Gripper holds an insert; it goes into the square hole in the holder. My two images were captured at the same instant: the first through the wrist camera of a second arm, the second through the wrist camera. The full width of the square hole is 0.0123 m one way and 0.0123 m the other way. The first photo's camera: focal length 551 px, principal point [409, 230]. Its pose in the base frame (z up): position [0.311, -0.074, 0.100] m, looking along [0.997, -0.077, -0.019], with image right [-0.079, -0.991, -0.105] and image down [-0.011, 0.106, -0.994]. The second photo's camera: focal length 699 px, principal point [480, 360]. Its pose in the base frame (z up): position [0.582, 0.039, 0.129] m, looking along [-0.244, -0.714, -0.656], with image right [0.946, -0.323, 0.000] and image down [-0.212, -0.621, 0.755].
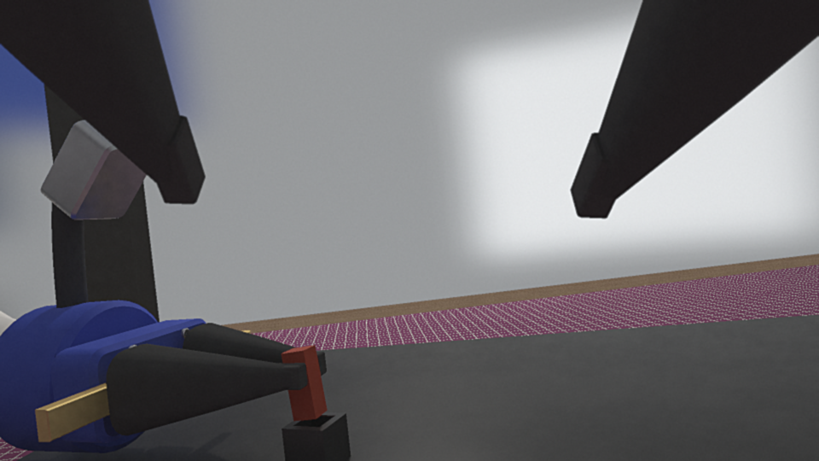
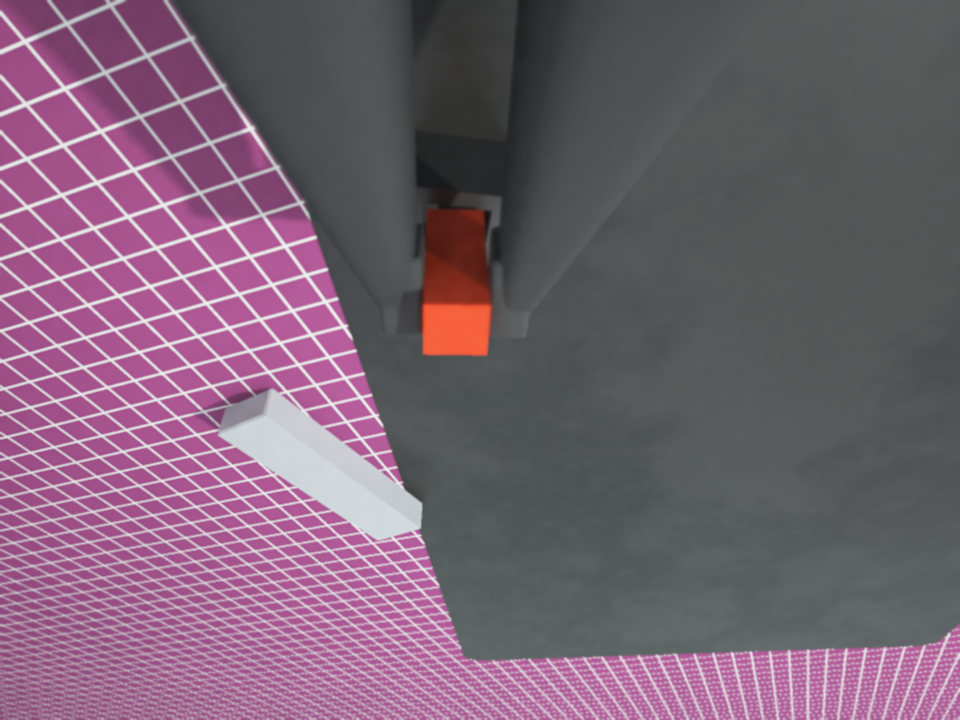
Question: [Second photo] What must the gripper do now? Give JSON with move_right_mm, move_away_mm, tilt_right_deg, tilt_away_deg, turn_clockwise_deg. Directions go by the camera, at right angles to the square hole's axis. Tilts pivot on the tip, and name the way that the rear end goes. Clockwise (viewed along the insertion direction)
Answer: {"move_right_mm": -0.1, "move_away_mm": 1.7, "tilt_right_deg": -2, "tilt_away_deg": 6, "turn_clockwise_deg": 5}
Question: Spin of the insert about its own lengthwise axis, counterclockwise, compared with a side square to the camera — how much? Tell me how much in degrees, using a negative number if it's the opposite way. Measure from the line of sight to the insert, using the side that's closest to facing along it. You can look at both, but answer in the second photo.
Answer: -2
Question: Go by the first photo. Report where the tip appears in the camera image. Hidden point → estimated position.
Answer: [310, 415]
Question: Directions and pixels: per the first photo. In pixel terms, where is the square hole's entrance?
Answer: [314, 420]
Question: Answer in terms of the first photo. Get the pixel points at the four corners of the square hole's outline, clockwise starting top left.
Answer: [294, 425], [310, 414], [334, 415], [319, 426]
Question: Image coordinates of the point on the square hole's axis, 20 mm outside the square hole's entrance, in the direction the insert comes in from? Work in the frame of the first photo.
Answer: [309, 374]
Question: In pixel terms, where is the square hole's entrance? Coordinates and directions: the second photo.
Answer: [454, 233]
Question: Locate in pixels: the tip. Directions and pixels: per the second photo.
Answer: [454, 233]
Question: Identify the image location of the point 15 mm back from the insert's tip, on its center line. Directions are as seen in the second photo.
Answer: [455, 280]
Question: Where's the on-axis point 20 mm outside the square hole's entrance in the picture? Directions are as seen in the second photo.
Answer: [451, 304]
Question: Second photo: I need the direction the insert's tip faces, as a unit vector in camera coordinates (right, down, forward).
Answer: [-0.04, -0.69, 0.73]
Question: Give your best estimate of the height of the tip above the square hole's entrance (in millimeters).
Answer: 2 mm
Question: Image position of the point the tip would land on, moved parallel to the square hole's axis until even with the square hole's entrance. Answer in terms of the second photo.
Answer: [454, 227]
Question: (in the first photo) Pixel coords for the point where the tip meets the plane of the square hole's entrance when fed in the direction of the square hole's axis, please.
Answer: [311, 420]
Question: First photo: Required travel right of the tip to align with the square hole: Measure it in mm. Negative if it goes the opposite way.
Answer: 1
